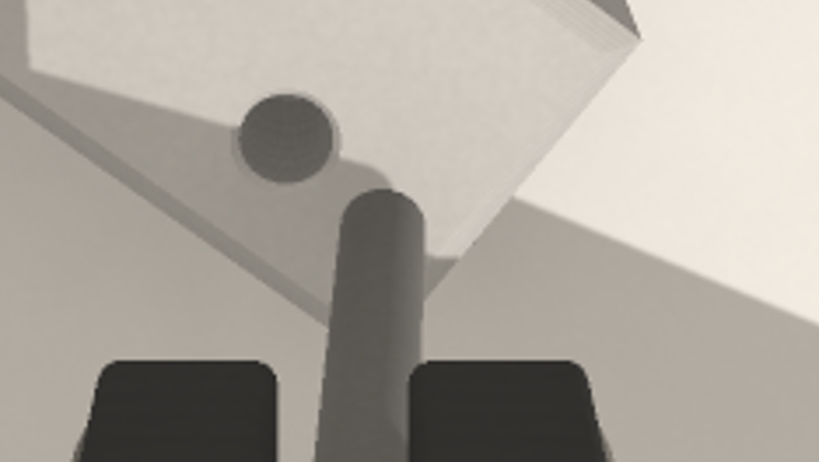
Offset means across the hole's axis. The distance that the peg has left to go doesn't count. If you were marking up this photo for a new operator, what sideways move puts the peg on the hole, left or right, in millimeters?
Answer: Left, 6 mm
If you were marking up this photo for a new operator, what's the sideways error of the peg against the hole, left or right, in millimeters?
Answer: Right, 6 mm
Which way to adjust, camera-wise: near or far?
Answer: Near.
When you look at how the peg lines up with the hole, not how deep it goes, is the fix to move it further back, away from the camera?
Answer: No
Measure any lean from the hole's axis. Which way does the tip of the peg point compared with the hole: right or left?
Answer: Right
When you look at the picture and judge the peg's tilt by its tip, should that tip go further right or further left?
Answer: The tip should go further left.
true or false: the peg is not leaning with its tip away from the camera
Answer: true
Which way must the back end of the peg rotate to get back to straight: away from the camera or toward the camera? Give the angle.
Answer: Toward the camera, 3°
